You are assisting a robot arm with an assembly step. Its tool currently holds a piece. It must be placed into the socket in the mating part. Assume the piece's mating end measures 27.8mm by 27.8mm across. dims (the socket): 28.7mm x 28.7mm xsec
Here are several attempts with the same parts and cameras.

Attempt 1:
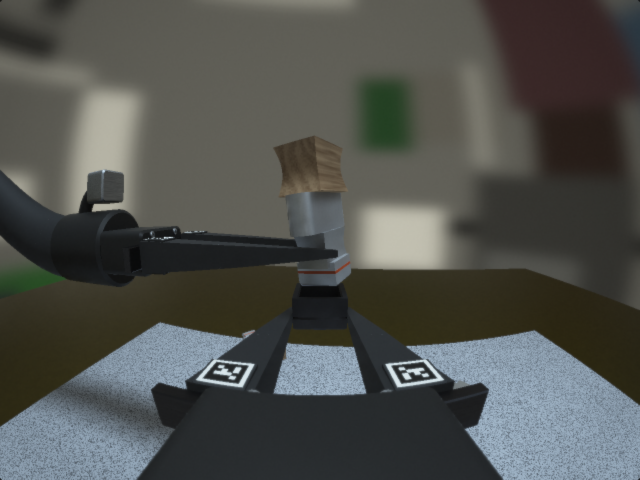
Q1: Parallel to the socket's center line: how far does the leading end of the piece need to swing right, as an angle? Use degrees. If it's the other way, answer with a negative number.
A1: -6.9
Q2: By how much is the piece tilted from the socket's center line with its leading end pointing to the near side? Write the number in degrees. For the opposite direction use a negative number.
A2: -1.0
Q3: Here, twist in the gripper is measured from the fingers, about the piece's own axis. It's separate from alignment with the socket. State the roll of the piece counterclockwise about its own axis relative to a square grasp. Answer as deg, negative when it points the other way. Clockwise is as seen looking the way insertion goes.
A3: -30.1
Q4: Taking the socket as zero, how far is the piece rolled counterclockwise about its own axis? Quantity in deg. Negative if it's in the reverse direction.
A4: -26.6
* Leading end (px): [326, 279]
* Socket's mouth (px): [320, 290]

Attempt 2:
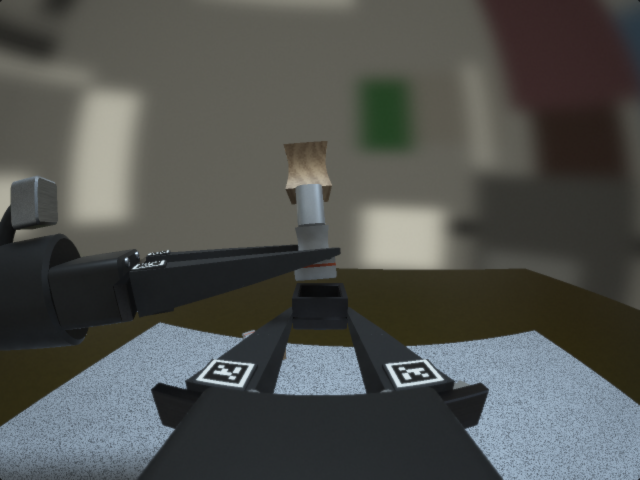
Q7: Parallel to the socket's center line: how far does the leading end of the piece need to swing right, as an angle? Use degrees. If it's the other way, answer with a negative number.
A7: -4.6
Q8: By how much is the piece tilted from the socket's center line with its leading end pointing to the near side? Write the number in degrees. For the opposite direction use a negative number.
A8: 10.8
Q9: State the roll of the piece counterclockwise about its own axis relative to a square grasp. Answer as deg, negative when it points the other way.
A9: -31.0
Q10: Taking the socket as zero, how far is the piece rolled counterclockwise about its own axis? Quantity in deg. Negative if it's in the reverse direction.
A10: 1.6
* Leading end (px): [315, 277]
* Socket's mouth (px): [320, 290]

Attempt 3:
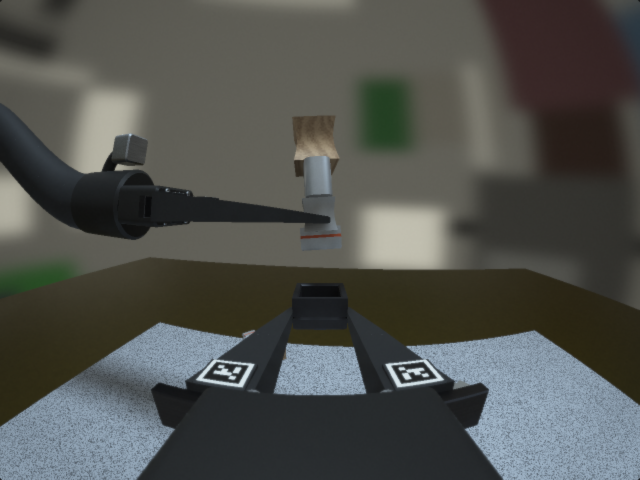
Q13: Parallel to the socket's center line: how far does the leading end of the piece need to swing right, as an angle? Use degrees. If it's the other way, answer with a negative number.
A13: -3.7
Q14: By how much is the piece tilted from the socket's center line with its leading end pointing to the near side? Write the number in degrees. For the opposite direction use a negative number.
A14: 5.4
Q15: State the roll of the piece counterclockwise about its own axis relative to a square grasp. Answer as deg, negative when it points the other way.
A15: 4.1
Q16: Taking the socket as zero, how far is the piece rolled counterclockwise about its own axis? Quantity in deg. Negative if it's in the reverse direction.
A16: 4.0
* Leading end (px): [320, 248]
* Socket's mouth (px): [320, 290]

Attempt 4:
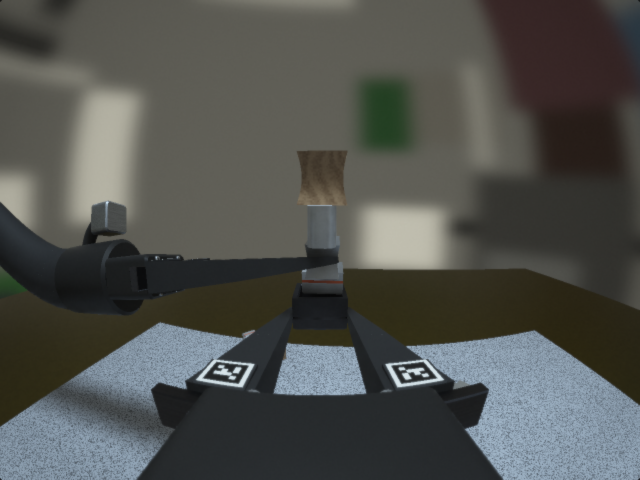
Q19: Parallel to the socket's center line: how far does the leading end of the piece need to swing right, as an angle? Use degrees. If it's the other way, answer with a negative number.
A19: 0.2
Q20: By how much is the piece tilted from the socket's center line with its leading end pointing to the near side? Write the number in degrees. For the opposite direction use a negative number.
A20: -4.1
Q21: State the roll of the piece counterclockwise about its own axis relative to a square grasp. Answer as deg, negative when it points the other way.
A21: -8.1
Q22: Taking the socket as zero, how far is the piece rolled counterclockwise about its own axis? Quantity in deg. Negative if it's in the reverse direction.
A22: -4.0
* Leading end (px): [323, 287]
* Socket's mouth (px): [320, 290]

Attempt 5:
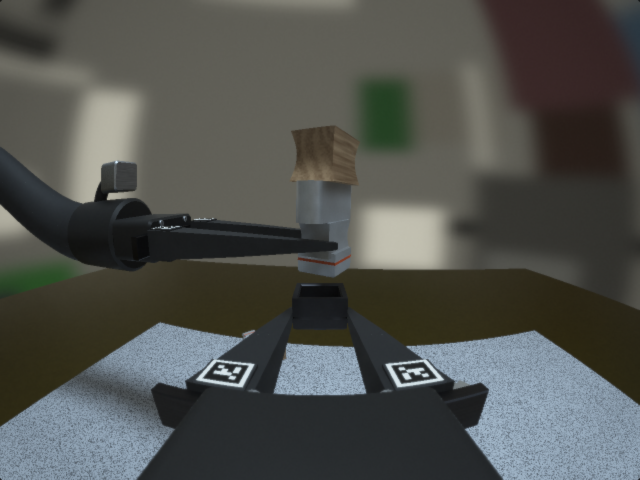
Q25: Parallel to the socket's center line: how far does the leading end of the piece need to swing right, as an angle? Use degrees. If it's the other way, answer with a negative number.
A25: 1.4
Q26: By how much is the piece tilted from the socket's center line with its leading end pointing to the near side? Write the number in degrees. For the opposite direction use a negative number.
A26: -3.9
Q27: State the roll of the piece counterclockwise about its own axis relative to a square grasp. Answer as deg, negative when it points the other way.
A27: -25.4
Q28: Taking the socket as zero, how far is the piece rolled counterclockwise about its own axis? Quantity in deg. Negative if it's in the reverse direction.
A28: -27.5
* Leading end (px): [324, 269]
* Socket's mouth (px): [320, 290]

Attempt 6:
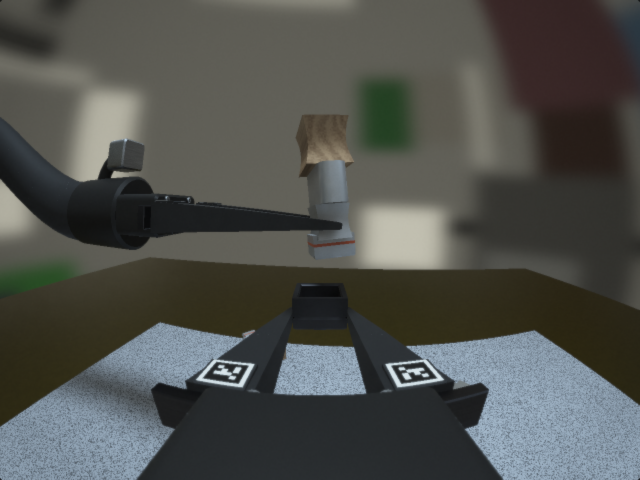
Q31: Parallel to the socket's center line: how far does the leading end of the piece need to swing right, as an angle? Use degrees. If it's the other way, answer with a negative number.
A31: -5.1
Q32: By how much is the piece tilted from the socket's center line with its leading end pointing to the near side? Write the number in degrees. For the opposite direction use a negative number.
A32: 1.1
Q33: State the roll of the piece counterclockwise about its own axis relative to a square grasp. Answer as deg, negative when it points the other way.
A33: 11.0
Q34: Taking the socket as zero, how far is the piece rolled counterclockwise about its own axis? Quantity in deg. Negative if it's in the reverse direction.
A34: 10.9
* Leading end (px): [331, 255]
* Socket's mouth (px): [320, 290]

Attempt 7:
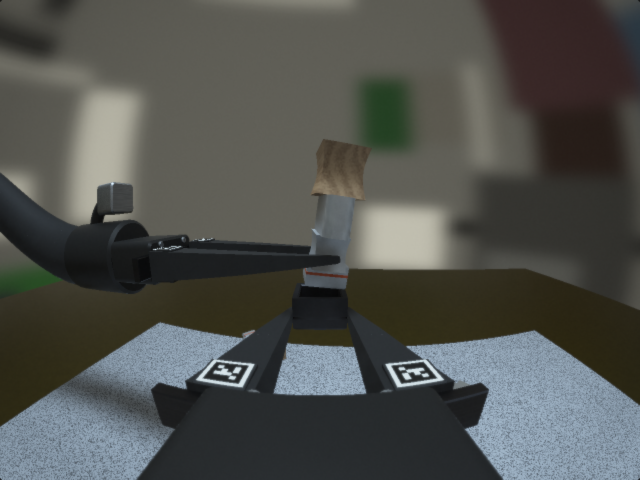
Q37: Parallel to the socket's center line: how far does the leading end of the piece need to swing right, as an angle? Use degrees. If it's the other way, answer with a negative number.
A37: 7.7
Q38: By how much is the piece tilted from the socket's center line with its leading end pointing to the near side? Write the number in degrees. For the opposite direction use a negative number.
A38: -1.6
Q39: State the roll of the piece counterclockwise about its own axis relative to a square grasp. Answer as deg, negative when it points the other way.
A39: 6.8
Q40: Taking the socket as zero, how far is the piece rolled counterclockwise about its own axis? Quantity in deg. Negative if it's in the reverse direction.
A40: 6.6
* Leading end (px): [322, 281]
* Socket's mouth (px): [320, 290]

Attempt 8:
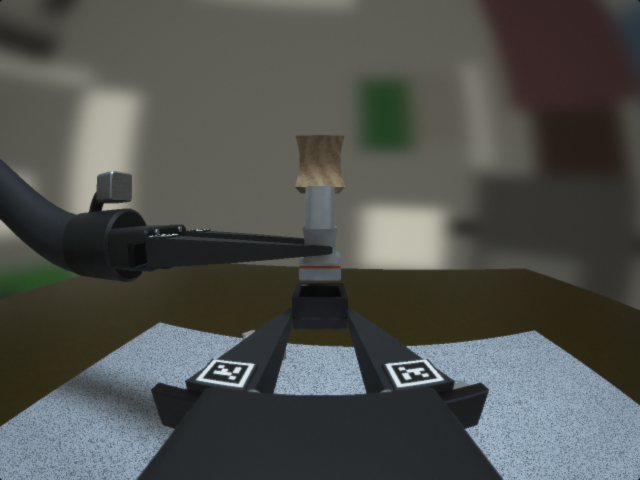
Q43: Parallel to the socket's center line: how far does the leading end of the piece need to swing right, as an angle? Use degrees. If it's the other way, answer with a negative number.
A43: 0.0
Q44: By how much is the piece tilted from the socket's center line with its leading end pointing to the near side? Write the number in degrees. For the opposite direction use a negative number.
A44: 0.0
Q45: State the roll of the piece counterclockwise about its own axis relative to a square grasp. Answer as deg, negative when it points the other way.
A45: 0.0
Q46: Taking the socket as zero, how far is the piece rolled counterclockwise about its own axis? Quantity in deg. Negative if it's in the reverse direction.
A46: 0.0
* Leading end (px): [319, 275]
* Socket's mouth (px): [320, 290]
